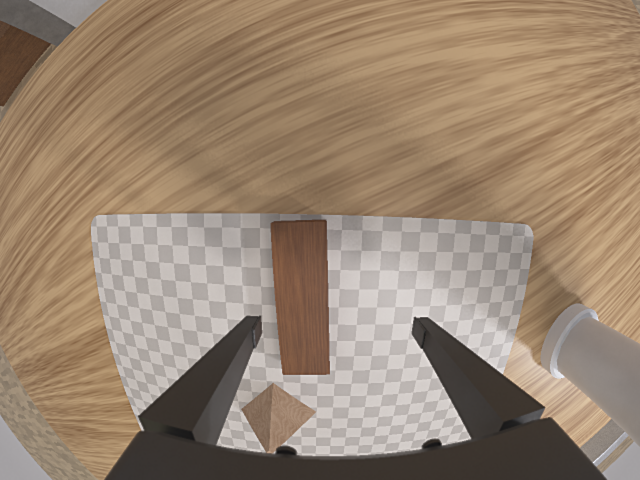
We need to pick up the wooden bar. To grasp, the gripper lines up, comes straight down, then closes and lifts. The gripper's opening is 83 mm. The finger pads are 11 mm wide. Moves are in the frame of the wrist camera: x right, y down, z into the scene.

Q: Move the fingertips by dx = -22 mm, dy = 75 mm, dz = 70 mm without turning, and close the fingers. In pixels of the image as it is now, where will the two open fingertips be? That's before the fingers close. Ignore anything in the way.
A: (257, 380) and (354, 383)

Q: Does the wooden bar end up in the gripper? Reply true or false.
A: false

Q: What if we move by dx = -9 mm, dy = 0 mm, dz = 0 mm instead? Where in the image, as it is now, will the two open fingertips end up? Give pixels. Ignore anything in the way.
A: (245, 323) and (396, 326)

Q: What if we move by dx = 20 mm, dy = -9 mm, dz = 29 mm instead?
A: (301, 298) and (427, 298)

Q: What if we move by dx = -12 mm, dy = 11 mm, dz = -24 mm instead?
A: (229, 358) and (402, 362)

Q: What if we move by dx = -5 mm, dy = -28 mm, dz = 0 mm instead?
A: (252, 274) and (406, 277)

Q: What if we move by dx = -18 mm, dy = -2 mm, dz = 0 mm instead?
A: (230, 319) and (381, 324)

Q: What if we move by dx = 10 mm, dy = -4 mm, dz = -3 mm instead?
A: (279, 320) and (431, 319)

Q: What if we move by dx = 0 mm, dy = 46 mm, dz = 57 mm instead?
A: (279, 358) and (385, 359)

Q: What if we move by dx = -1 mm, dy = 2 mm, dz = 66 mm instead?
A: (278, 302) and (384, 303)
